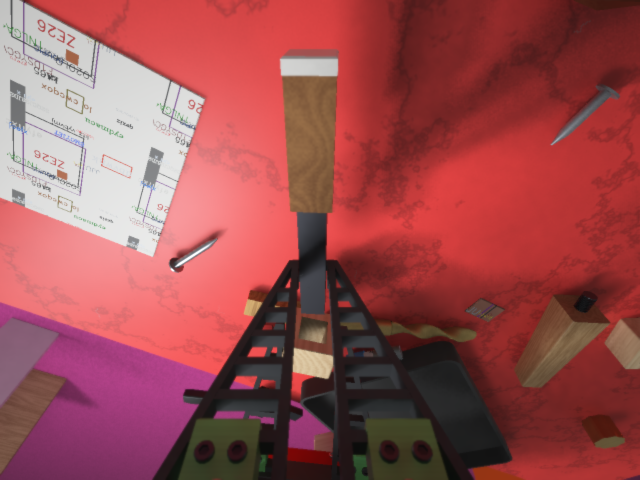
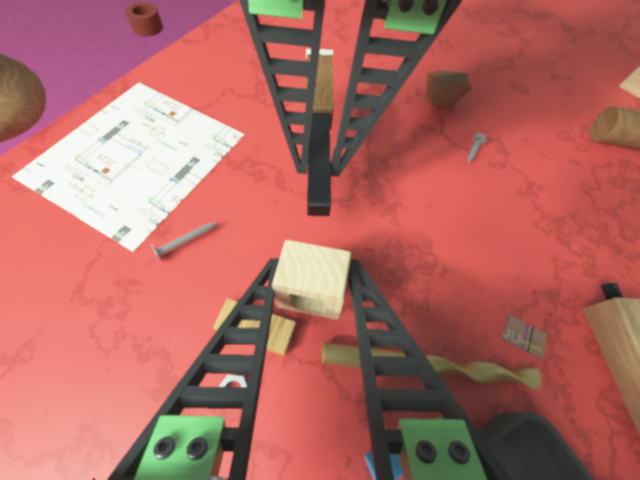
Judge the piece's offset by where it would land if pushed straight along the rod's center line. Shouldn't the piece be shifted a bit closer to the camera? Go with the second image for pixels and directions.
Yes
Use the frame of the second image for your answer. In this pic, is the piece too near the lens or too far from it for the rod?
Too far
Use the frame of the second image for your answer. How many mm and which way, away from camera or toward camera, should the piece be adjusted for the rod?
3.7 mm toward the camera.
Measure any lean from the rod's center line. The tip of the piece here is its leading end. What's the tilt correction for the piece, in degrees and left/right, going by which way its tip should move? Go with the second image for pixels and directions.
11.1° left
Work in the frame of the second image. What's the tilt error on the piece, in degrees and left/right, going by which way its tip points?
11.1° right
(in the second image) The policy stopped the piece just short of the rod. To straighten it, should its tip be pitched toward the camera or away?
Its tip should be pitched toward the camera.
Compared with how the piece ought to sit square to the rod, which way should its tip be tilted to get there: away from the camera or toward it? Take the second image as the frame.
Toward it
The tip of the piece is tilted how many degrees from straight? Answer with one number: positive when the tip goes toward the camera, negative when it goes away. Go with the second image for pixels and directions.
-4.1°
